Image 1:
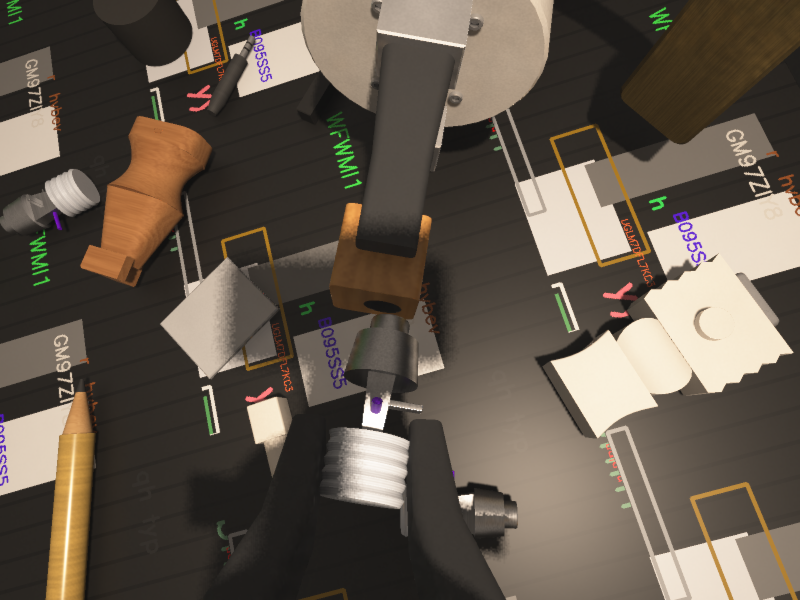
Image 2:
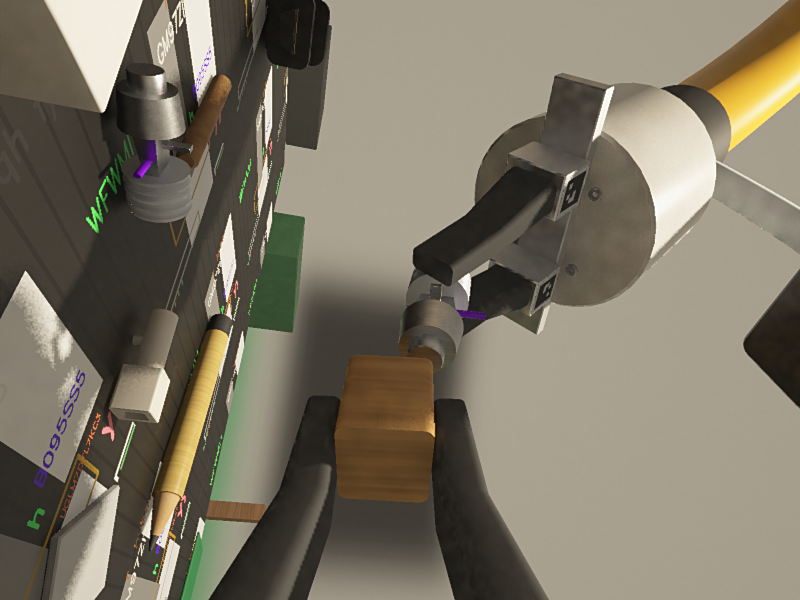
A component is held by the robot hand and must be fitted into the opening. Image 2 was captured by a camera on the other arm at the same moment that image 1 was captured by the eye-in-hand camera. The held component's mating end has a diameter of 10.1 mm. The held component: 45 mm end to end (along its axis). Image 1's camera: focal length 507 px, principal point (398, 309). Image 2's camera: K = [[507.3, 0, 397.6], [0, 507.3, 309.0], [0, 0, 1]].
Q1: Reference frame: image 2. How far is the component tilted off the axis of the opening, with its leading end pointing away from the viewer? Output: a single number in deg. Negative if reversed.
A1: 0

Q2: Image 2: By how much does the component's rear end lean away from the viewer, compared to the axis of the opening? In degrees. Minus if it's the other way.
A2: 0

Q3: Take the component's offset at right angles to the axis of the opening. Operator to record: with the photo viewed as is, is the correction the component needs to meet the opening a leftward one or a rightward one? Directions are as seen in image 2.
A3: Leftward

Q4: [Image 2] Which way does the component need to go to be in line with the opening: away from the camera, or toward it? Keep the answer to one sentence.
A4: It needs to go away from the camera.

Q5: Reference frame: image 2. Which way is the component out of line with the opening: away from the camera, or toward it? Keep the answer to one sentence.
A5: It is out of line toward the camera.

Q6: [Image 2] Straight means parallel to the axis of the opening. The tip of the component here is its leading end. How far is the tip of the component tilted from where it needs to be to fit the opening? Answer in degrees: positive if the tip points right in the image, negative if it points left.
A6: -8°

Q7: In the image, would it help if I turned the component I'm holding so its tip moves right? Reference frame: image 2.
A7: Yes
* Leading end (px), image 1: (390, 321)
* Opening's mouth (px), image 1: (382, 306)
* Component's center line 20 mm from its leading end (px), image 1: (377, 395)
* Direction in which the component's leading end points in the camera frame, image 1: [0.15, -0.90, 0.41]
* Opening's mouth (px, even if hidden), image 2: (383, 384)
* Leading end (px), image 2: (424, 360)
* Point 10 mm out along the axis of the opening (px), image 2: (386, 359)
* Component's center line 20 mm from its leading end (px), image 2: (433, 319)
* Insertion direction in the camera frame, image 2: [-0.04, 0.56, -0.83]
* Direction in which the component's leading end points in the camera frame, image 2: [-0.17, 0.54, -0.82]
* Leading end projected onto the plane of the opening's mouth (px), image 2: (424, 377)
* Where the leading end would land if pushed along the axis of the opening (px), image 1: (394, 297)
